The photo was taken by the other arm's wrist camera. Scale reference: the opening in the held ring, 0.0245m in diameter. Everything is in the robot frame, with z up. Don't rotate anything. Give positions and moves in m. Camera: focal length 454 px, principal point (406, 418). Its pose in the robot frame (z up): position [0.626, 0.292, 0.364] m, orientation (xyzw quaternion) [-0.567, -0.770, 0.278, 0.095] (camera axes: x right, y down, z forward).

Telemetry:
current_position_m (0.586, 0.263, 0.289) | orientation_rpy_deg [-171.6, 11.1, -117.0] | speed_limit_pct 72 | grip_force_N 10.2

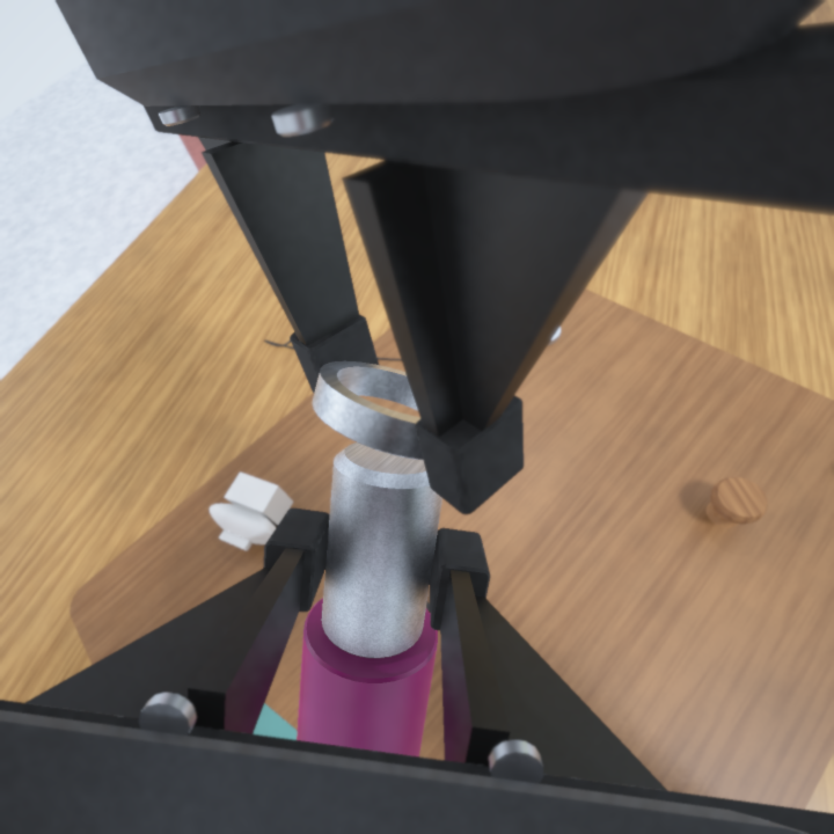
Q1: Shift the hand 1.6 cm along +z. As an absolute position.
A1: (0.586, 0.263, 0.305)

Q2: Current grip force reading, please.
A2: 10.2 N
